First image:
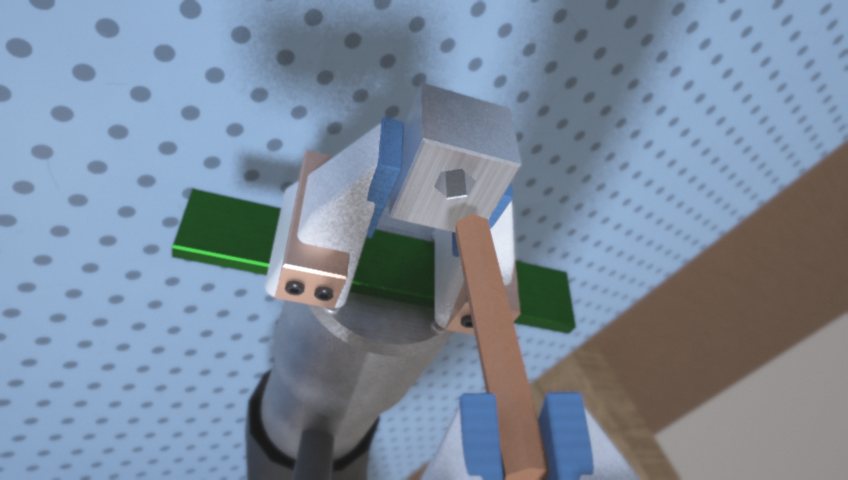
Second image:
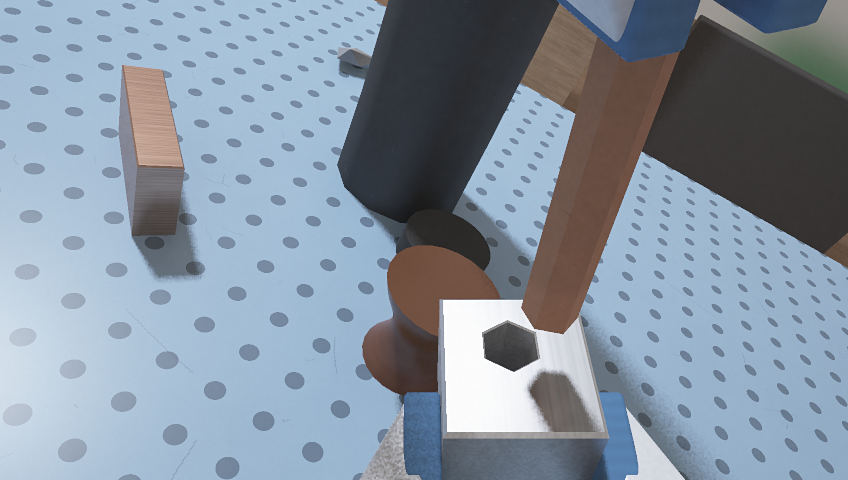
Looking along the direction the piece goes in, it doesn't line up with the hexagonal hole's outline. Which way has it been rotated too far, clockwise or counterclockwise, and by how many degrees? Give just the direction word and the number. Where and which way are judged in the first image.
counterclockwise 19.9

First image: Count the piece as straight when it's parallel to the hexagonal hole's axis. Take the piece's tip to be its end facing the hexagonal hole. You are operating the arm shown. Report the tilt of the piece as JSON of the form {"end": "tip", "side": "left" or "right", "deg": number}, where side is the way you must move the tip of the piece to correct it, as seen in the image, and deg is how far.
{"end": "tip", "side": "right", "deg": 5.0}

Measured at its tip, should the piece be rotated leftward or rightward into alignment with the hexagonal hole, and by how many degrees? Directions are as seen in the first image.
Rightward, 5.0°

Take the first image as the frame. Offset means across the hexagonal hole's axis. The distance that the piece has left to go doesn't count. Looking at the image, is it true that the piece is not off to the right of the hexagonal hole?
No

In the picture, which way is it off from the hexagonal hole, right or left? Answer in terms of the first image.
right

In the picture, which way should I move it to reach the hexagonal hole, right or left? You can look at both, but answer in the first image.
left

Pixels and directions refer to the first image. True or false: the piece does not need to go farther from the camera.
True
